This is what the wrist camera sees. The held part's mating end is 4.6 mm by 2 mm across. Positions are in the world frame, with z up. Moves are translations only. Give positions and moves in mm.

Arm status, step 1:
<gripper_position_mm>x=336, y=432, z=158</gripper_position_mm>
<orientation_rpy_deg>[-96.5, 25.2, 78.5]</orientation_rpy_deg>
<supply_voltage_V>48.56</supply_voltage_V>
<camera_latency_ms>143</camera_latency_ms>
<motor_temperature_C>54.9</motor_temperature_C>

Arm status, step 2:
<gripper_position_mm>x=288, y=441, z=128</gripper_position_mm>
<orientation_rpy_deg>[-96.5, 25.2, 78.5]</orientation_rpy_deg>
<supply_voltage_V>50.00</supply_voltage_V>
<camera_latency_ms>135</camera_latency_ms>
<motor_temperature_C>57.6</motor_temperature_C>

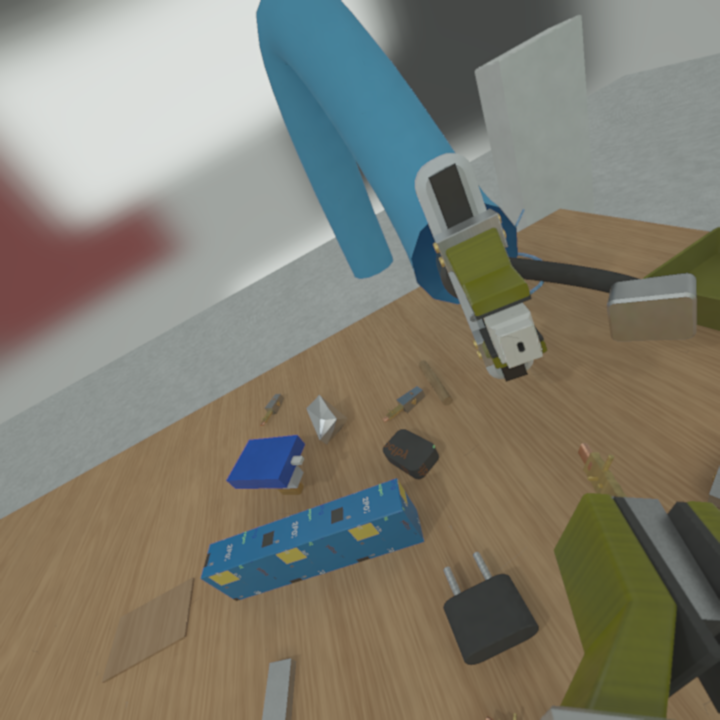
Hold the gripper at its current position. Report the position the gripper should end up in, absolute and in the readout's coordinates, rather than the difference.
x=288, y=441, z=128

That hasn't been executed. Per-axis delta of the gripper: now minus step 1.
x=-48, y=9, z=-30

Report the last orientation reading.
[-96.5, 25.2, 78.5]

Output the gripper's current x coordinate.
288 mm
